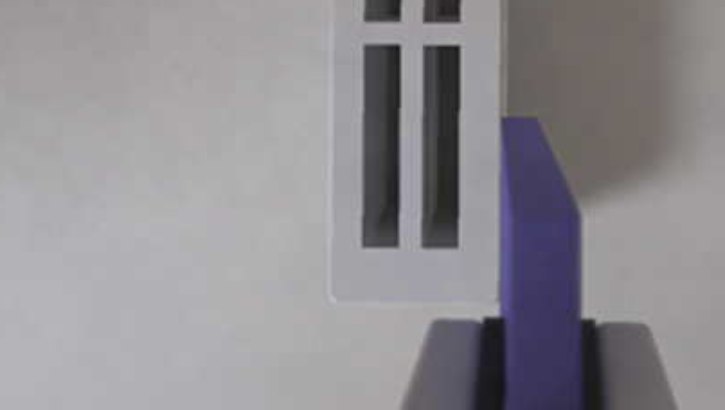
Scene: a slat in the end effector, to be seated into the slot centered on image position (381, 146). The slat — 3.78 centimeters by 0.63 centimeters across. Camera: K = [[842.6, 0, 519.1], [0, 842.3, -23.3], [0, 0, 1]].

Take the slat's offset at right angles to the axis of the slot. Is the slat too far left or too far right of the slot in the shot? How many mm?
Right, 25.9 mm

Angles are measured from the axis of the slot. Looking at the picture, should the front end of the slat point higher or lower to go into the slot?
higher

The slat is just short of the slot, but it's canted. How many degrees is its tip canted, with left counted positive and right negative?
+2.0°

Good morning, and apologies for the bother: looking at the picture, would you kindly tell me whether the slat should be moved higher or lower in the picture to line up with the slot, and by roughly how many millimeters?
Higher, by 11.5 mm
